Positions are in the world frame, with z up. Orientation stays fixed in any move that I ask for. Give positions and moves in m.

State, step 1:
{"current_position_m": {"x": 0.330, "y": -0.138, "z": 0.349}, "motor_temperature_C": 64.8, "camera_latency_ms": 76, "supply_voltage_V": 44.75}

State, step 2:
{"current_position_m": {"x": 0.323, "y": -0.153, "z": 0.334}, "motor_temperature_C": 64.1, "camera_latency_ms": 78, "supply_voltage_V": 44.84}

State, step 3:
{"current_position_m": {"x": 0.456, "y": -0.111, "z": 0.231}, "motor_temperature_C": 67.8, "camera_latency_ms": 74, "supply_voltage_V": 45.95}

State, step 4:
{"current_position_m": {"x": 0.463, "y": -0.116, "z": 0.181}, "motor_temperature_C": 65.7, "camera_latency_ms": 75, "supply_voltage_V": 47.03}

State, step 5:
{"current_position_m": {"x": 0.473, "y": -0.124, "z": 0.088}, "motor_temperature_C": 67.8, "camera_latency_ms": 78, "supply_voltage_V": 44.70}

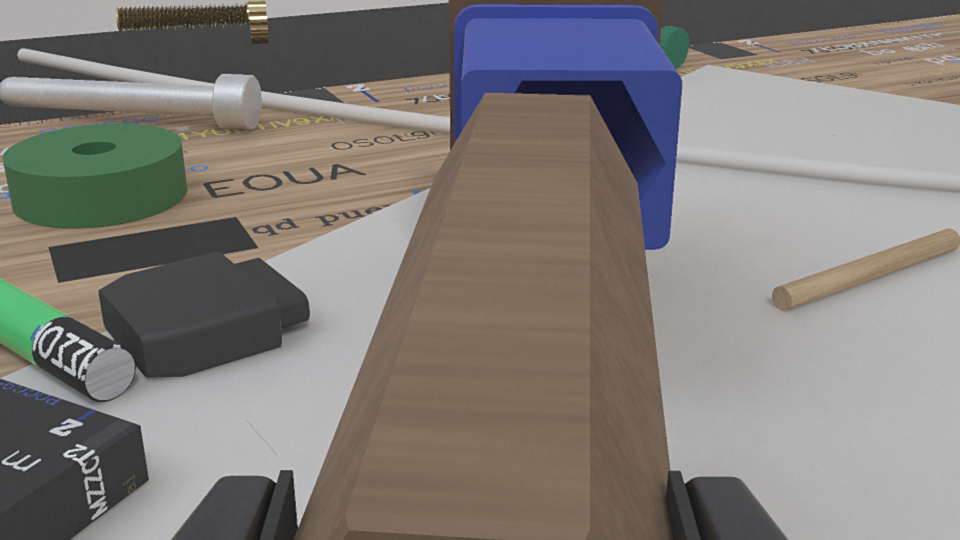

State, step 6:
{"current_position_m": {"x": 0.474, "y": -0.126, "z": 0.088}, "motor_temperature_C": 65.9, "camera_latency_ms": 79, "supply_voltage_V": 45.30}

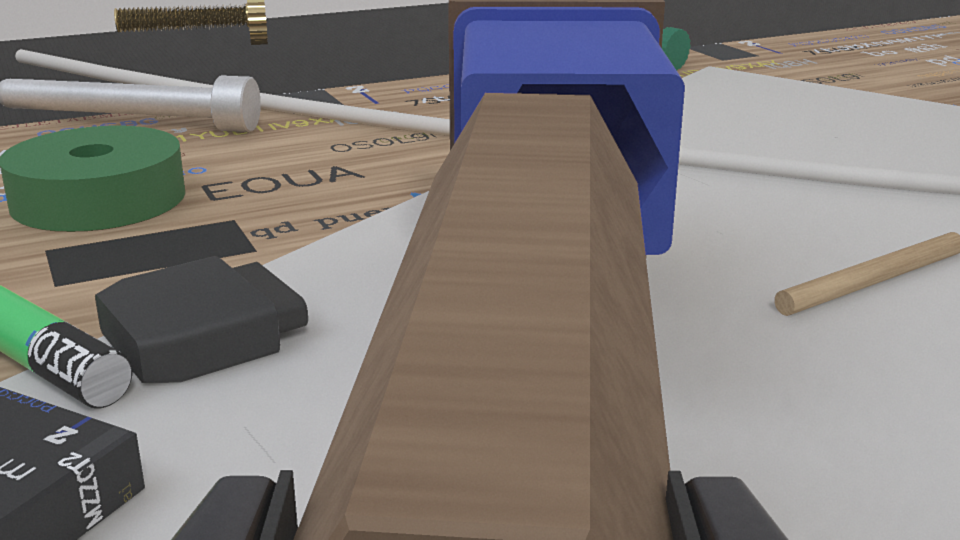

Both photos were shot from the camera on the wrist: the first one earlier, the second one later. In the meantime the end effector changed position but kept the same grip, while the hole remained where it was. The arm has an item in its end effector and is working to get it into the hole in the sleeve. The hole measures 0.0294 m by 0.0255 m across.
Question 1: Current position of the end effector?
{"x": 0.474, "y": -0.126, "z": 0.088}
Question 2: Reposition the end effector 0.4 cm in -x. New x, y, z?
{"x": 0.470, "y": -0.126, "z": 0.088}
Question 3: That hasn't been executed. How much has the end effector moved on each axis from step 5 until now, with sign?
{"x": 0.001, "y": -0.002, "z": 0.000}
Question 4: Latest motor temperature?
65.9 C
